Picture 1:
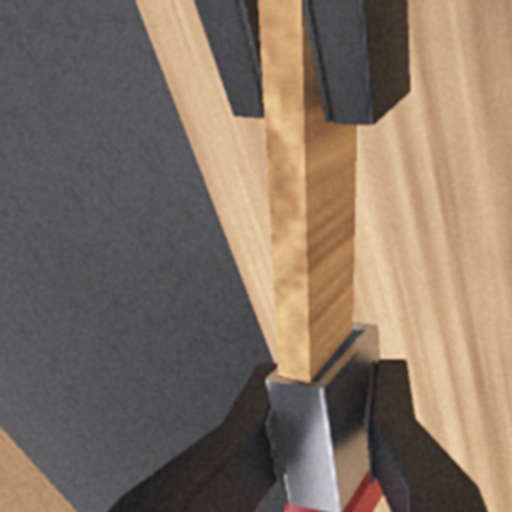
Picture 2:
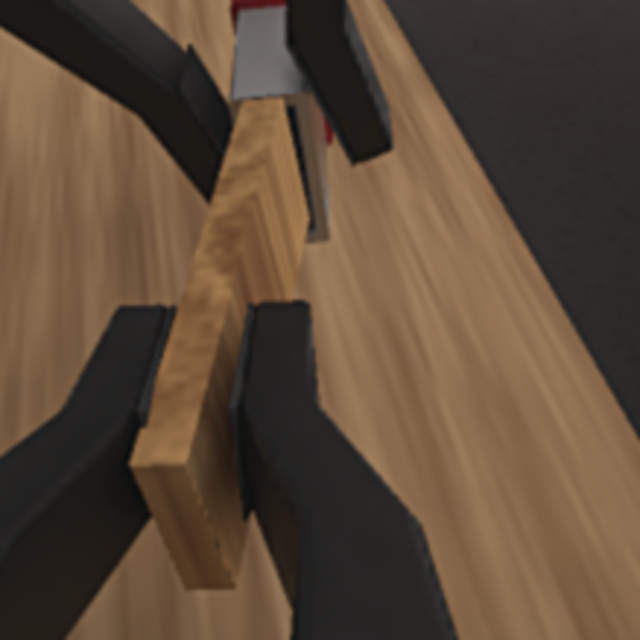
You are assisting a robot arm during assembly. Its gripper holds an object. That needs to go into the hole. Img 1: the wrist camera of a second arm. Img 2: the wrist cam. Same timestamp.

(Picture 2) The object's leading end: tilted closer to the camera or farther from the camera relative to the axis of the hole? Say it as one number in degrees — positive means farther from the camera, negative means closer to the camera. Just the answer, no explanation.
-1
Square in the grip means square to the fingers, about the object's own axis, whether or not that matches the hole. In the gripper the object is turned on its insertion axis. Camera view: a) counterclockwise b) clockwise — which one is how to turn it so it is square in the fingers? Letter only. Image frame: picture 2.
b
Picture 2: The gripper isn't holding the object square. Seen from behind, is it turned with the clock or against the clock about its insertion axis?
It's turned against the clock.
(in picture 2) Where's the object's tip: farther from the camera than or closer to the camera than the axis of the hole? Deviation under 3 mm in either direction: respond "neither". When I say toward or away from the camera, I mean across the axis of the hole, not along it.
Closer
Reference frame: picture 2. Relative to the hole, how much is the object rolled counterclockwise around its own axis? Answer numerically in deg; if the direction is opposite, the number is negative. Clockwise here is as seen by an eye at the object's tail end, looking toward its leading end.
3
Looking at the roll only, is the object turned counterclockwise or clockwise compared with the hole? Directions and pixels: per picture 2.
Counterclockwise
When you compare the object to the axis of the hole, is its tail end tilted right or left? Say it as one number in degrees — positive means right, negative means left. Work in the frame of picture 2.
-7
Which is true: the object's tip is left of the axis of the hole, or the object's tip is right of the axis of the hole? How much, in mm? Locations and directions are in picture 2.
Left, 0.8 mm
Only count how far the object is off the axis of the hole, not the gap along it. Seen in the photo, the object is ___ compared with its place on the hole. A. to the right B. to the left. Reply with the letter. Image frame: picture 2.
B
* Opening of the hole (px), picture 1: [326, 350]
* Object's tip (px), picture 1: [318, 351]
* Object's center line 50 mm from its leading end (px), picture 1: [315, 105]
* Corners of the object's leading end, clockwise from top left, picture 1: [325, 324], [352, 330], [309, 382], [278, 376]
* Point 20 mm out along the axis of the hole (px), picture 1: [315, 265]
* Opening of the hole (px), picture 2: [282, 174]
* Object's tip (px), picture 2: [277, 161]
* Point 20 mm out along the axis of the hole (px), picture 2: [280, 240]
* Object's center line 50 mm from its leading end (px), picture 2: [230, 353]
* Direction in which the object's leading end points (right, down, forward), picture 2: [0.04, -0.69, 0.72]
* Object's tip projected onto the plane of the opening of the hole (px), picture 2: [277, 156]
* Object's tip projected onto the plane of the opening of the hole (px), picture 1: [319, 358]
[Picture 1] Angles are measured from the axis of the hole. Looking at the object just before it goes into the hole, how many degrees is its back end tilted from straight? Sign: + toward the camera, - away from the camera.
+3°
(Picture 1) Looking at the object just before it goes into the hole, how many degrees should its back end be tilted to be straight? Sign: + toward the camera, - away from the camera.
-3°
